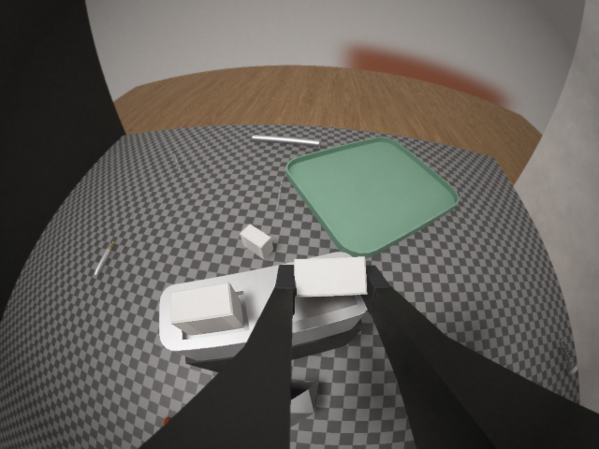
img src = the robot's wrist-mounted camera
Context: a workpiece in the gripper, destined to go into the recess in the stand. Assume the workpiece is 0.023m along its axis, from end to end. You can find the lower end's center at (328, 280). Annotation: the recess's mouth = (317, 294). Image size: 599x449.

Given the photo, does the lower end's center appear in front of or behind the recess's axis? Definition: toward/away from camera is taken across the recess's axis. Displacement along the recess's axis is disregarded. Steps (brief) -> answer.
Lower end at (328, 280), recess at (317, 294)
Gap along the axis ≈ 3.7 mm
Pushed straight in, it lands at (327, 283)
Its miss has a component of 12.1 px away from the viewer
Scale that way ≈ 1.81 px/mm
Offset = 12.1 / 1.81 = 6.7 mm
So: behind
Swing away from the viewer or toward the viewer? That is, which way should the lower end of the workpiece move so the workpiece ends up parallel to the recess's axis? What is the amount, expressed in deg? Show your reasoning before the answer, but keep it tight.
If it were straight, the workpiece would be seen about 26° from end-on
It's seen about 5° from end-on
Its back end leans 26 - 5 = 21° toward the viewer, so its lower end points away from the viewer
So: toward, 21 degrees
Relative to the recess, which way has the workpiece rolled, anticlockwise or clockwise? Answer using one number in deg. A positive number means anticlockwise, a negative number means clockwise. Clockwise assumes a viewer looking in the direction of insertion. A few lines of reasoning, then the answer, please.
Across its lower end, its midline runs from (300, 281) to (356, 279)
Matched to the recess, that would run from (301, 288) to (354, 272)
So it's rolled about 14° clockwise
So: -14
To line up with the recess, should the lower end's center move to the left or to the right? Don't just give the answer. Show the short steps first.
Lower end at (328, 280), recess at (317, 294)
Gap along the axis ≈ 3.7 mm
Pushed straight in, it lands at (327, 283)
Its miss has a component of 8.1 px to the right
Scale that way ≈ 1.99 px/mm
Offset = 8.1 / 1.99 = 4.1 mm
So: left
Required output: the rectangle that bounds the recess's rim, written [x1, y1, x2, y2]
[278, 268, 357, 322]
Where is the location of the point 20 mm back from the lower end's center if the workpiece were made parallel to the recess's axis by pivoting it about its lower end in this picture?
(333, 260)
